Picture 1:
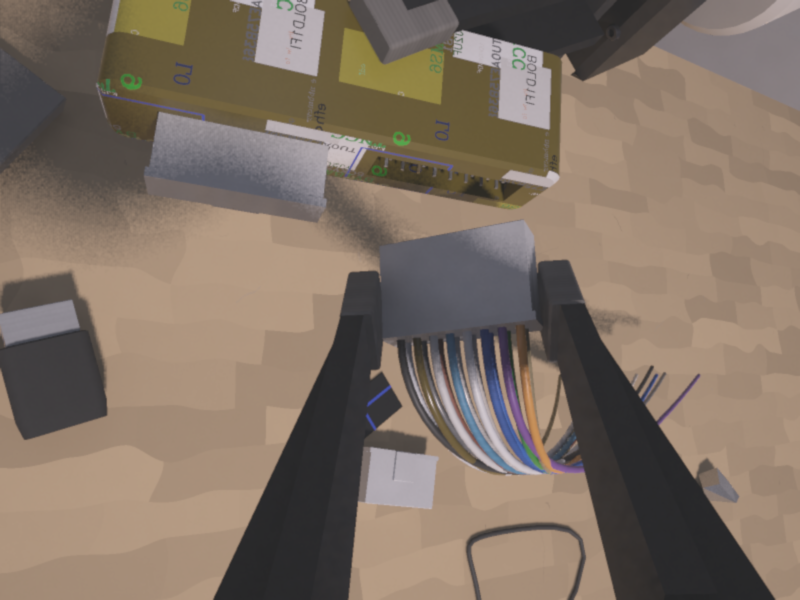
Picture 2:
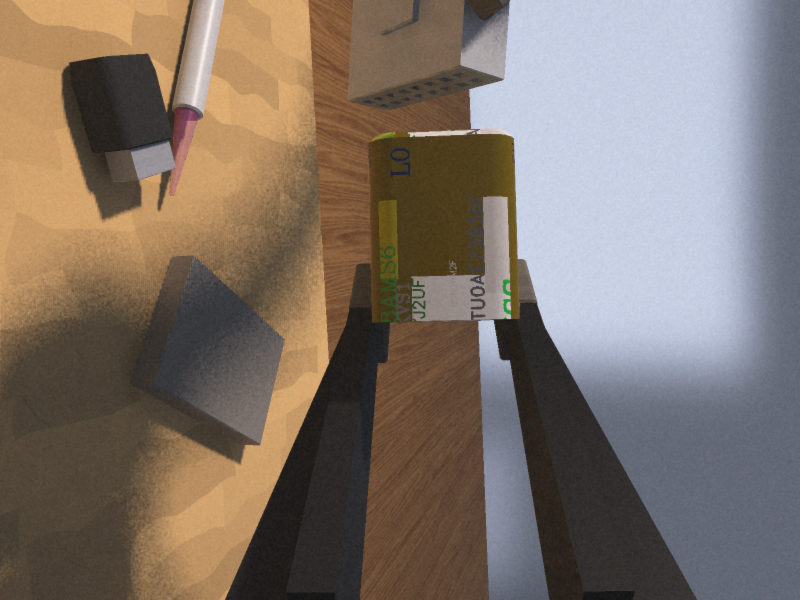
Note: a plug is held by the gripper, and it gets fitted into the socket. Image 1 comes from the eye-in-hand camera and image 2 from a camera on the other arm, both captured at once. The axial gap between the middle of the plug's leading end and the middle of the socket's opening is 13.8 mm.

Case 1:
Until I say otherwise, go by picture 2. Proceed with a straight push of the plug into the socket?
No. Tilt the plug's back end 5 degrees left and 5 degrees to the far side, pivoting on its leading end. Turn it 40 degrees clockwise, as seen from its back end. Move the plug 2.9 mm right and 4.9 mm to the far side. Then push it straight in.
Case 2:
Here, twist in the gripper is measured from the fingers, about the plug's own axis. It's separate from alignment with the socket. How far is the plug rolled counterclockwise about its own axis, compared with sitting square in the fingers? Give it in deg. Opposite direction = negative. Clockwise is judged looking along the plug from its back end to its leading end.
18
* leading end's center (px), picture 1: [455, 239]
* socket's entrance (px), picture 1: [444, 180]
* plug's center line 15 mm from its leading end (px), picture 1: [459, 297]
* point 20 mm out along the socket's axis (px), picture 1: [439, 257]
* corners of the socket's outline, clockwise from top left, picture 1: [377, 156], [523, 185], [503, 201], [366, 174]
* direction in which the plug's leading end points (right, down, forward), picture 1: [-0.03, -0.96, 0.28]
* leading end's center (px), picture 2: [418, 92]
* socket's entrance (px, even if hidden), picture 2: [435, 165]
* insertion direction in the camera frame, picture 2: [0.02, 1.00, -0.04]
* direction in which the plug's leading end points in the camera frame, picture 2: [-0.06, 1.00, 0.05]
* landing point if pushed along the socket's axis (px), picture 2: [420, 160]
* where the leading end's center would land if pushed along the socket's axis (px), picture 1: [458, 187]
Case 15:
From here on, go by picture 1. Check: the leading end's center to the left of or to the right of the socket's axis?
right
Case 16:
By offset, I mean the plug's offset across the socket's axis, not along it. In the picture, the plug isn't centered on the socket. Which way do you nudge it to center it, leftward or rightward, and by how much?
Leftward, 3.6 mm
